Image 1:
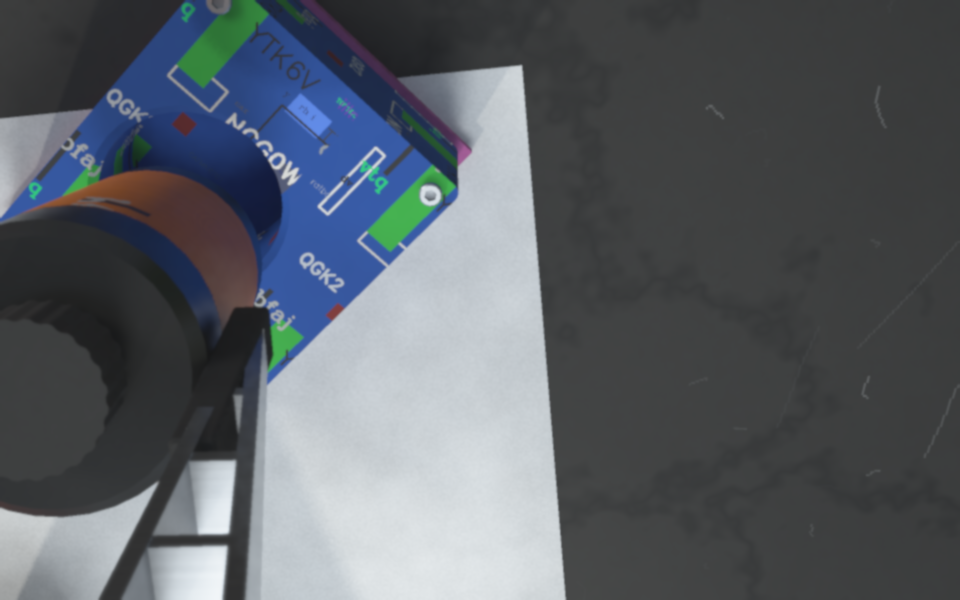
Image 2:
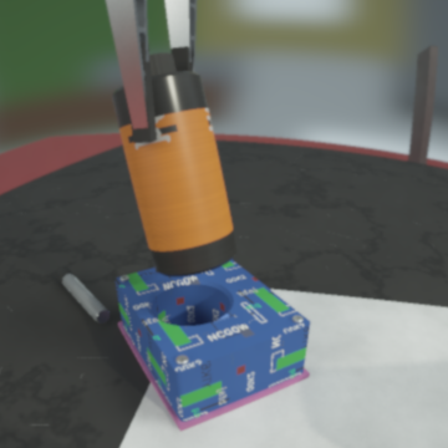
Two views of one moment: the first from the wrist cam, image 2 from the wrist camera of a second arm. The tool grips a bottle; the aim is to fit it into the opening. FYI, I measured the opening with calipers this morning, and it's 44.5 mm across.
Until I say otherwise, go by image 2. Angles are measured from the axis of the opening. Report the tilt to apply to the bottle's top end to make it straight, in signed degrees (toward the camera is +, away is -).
+9.5°
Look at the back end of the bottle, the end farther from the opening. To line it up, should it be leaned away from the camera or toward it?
Toward it
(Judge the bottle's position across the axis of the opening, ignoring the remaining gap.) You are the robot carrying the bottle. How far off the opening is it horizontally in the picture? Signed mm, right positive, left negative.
+4.6 mm
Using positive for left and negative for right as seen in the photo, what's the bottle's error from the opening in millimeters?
-4.6 mm
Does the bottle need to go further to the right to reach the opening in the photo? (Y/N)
N
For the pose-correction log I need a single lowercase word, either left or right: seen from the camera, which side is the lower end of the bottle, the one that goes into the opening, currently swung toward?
right
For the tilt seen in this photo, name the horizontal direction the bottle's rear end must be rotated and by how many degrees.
Right, 9.7°
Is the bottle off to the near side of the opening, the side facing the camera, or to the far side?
near
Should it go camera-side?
No.
